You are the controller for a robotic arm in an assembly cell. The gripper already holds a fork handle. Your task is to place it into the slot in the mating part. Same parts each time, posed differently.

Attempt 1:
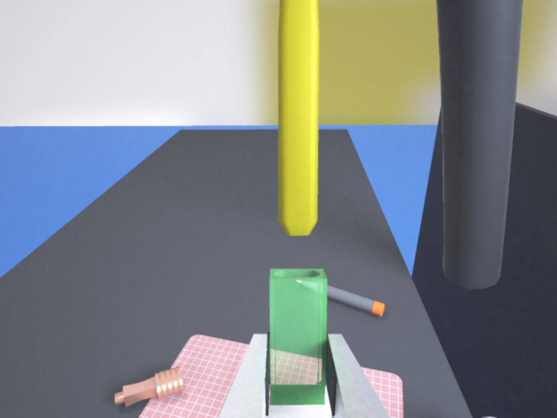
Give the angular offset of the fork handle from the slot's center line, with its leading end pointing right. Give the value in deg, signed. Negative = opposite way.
0

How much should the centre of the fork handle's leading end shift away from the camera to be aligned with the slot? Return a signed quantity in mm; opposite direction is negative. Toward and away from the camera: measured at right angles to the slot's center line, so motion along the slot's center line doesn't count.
-6.6

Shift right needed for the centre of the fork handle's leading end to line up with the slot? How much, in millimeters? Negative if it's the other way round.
0.0

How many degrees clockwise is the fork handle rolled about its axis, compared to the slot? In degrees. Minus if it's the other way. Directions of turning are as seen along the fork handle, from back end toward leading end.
-2

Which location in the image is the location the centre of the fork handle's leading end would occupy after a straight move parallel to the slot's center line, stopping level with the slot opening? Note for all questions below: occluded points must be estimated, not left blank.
(297, 267)

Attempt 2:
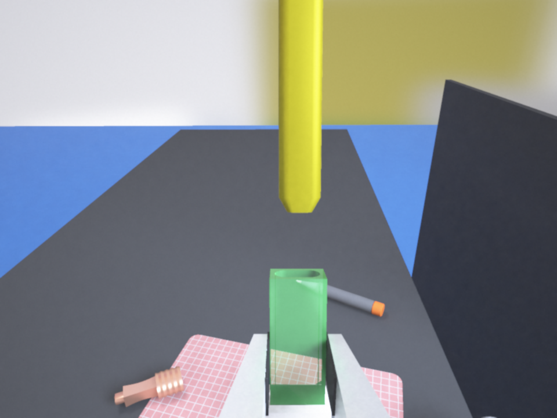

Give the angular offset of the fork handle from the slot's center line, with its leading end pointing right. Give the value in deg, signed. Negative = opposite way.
0

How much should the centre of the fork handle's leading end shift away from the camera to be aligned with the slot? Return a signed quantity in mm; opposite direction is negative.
0.0

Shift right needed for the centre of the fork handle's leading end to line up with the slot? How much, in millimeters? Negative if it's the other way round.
-0.5

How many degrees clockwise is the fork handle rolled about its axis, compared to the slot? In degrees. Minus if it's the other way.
0

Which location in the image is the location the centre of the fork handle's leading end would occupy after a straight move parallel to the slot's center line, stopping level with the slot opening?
(299, 273)

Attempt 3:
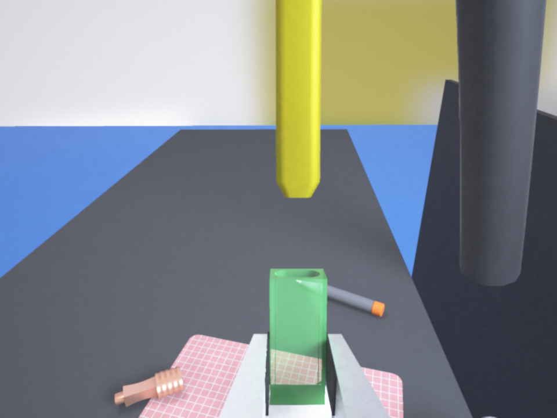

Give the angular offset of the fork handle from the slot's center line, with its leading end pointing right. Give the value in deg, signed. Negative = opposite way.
0

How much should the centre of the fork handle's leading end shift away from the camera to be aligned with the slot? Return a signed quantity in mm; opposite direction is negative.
+3.3

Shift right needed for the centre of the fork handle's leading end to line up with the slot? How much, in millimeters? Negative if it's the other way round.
0.0

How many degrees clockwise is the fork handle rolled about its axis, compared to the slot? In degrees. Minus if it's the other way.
+4

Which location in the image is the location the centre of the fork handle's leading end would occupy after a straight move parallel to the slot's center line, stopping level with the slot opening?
(297, 277)

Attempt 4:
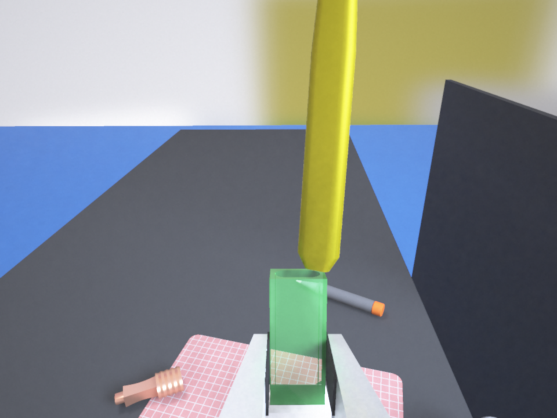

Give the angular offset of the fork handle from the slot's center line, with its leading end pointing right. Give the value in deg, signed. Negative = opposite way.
-3

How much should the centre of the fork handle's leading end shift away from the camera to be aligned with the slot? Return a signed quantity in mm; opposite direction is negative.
+3.2

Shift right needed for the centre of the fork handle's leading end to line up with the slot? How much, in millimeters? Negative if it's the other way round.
-5.3

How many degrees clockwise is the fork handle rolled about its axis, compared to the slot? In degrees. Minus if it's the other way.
+26

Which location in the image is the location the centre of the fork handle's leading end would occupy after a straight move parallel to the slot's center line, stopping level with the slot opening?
(316, 277)

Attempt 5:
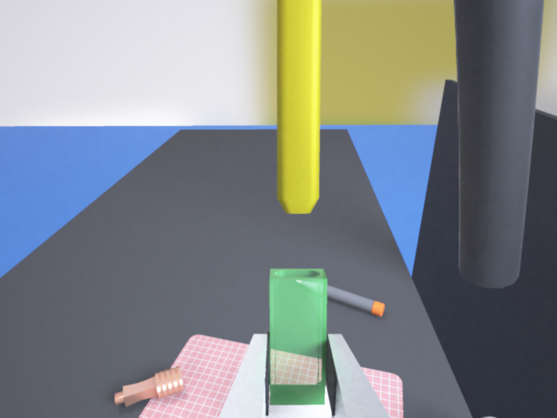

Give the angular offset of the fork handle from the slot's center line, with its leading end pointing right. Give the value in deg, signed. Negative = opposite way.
0

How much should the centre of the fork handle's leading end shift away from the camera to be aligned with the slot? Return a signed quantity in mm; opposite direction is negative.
0.0

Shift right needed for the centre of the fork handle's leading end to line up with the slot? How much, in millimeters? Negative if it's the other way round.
0.0

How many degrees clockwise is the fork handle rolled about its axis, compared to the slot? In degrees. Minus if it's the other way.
0

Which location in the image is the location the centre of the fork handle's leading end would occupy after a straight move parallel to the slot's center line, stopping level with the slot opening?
(297, 273)

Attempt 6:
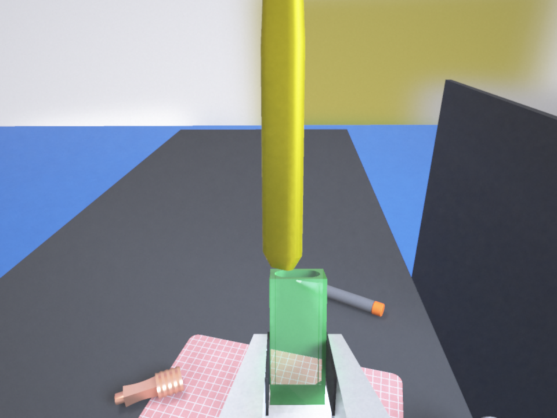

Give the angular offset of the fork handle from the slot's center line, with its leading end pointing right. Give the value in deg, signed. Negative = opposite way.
0

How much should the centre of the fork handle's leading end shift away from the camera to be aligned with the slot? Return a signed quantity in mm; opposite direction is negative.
+2.8

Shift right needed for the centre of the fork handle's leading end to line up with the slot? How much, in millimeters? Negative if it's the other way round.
+4.2

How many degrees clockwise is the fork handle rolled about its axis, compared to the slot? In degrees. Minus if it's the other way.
+31

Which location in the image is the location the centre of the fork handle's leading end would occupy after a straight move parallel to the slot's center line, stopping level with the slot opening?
(282, 276)

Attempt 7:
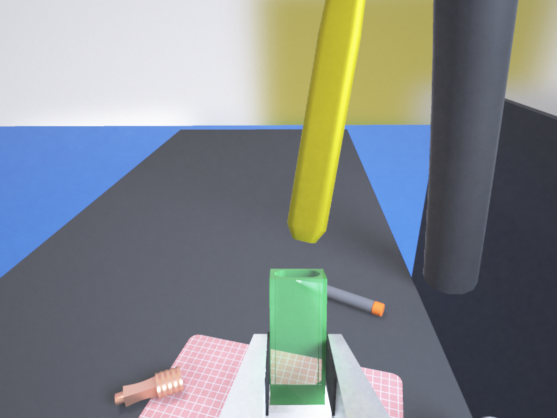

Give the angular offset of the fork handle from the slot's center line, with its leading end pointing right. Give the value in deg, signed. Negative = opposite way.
-9

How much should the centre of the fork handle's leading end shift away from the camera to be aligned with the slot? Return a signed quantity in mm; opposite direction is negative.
-3.4

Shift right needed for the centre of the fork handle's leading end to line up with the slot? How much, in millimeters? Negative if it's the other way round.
-1.8

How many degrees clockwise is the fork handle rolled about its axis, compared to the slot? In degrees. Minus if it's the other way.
+20

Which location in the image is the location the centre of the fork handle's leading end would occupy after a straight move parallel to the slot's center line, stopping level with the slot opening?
(303, 270)

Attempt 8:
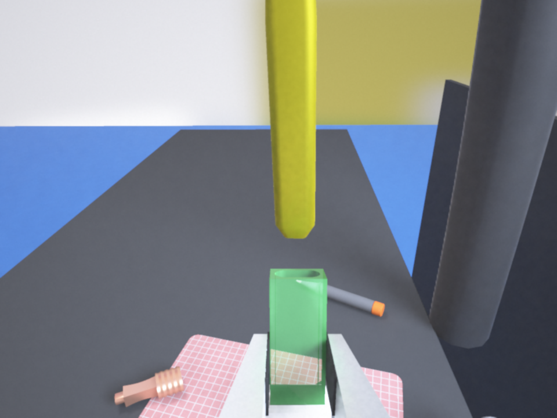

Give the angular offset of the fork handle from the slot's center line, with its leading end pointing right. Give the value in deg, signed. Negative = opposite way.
+1

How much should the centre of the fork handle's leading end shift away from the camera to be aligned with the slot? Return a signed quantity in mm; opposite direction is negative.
-6.2

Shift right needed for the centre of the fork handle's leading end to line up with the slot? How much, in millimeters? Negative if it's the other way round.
+0.7

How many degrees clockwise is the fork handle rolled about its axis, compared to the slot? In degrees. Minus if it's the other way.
+6

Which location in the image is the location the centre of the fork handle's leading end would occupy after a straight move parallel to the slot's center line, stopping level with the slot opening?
(295, 267)
